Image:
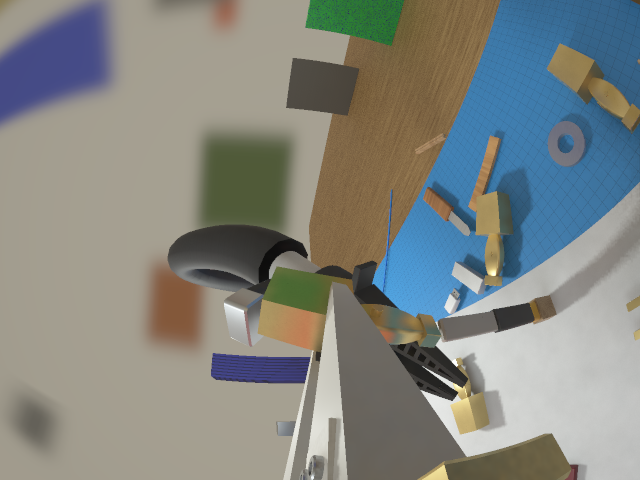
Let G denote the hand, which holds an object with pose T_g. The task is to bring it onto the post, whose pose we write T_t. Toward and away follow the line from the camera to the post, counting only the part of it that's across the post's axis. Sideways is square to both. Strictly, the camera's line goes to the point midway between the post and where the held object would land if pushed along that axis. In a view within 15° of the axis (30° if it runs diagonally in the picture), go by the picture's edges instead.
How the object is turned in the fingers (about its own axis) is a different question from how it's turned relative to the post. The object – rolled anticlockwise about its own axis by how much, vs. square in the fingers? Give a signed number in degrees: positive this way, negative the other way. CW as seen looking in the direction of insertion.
-4

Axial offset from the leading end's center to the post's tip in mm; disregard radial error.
4 mm

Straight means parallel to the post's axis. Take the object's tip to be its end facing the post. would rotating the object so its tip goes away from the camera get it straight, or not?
yes

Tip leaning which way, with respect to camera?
Toward the camera.

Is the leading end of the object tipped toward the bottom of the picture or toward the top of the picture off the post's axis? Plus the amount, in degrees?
down, 13°

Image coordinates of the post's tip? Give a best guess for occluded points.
(440,330)

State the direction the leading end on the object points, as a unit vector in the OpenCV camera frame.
[0.97, 0.24, 0.04]

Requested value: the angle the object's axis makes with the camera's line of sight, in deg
58°

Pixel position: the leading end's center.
(433,331)

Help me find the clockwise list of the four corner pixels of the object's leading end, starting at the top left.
(432,315), (442,336), (433,348), (425,327)

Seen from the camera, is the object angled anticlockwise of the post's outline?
Yes

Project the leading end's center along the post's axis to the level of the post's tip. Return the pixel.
(438,330)
